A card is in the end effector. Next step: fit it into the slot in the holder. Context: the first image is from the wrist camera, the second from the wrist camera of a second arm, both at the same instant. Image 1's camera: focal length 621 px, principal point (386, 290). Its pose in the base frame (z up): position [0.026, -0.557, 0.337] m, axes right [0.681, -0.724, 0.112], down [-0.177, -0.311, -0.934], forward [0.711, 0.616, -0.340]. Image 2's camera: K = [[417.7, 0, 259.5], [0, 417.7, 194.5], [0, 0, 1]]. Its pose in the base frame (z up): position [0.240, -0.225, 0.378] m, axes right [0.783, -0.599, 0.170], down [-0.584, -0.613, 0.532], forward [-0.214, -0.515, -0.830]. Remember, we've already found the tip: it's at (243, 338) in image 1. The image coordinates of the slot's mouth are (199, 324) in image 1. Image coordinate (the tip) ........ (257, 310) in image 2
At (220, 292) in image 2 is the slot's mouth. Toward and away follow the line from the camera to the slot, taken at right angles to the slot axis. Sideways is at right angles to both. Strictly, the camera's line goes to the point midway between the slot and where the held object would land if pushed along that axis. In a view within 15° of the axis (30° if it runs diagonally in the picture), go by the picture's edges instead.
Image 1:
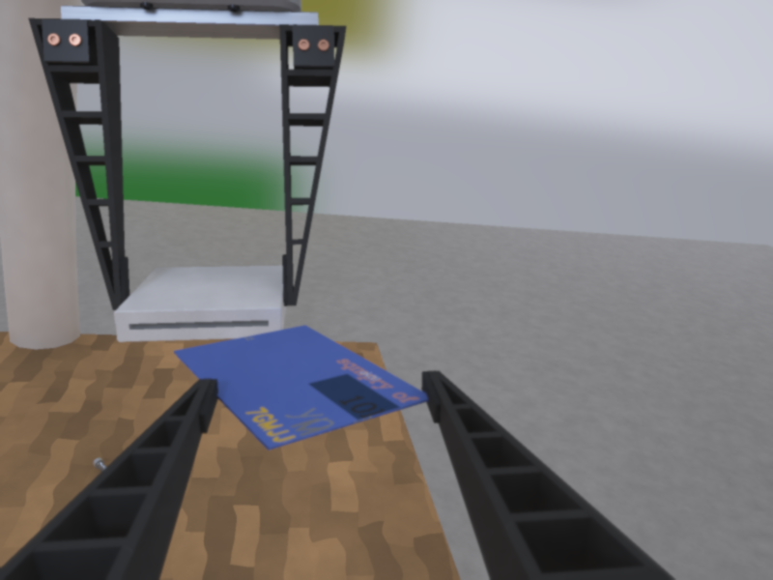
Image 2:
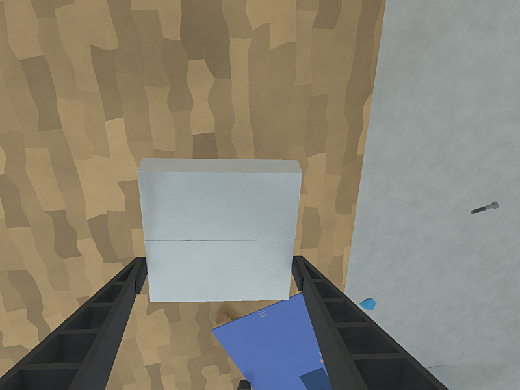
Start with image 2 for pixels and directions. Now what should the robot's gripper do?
Tilt the card's back end 28° left, pivoting on its tip. Move the card 18.9 mm left and 2.1 mm to the near side. Then push it straight in.
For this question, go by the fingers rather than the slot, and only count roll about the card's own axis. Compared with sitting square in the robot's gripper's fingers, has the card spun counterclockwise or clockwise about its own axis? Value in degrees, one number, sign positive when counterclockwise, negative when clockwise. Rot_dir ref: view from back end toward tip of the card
1
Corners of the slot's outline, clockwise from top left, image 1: (128, 323), (268, 320), (268, 326), (129, 329)
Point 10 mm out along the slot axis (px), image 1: (195, 333)
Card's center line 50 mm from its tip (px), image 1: (300, 379)
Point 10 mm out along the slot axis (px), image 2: (220, 307)
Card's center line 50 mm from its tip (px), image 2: (295, 370)
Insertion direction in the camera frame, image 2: [0.05, -0.88, -0.48]
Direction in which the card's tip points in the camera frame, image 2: [-0.42, -0.80, -0.43]
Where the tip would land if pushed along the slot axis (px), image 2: (258, 290)
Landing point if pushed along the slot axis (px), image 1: (247, 326)
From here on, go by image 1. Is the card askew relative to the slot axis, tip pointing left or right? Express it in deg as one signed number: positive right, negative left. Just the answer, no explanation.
-24
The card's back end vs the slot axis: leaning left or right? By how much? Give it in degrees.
Right, 24°
